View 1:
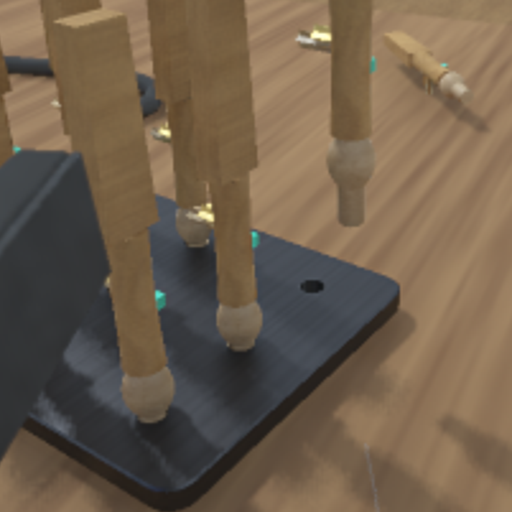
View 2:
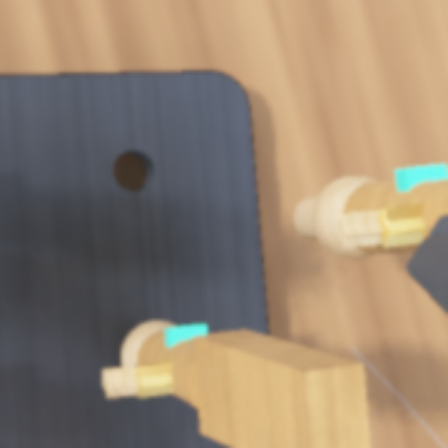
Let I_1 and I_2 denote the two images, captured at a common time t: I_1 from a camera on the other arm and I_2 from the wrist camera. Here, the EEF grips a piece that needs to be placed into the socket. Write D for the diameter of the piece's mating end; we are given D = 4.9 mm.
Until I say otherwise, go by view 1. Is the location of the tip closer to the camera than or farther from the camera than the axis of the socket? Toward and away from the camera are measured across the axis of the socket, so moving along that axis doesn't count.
closer

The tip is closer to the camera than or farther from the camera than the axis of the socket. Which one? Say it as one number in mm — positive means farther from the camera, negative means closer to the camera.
-15

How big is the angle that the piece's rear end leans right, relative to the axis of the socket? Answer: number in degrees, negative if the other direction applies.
-1

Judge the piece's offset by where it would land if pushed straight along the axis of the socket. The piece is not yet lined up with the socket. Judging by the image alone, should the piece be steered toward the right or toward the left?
Toward the left

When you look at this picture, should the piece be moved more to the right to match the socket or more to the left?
left

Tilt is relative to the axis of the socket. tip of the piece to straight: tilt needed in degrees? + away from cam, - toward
-2°

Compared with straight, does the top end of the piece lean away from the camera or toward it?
toward
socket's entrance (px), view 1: (312, 286)
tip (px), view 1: (351, 220)
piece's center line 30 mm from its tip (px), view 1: (351, 57)
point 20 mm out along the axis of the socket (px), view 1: (311, 202)
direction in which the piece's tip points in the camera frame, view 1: [0.01, 0.84, 0.54]
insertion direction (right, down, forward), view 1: [-0.01, 0.86, 0.51]
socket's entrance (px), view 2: (133, 170)
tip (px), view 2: (313, 218)
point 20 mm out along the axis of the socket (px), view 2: (168, 156)
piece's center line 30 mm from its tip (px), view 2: (436, 217)
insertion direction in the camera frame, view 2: [-0.39, 0.04, 0.92]
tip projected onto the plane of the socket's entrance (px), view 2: (251, 225)
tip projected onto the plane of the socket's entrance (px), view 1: (350, 329)
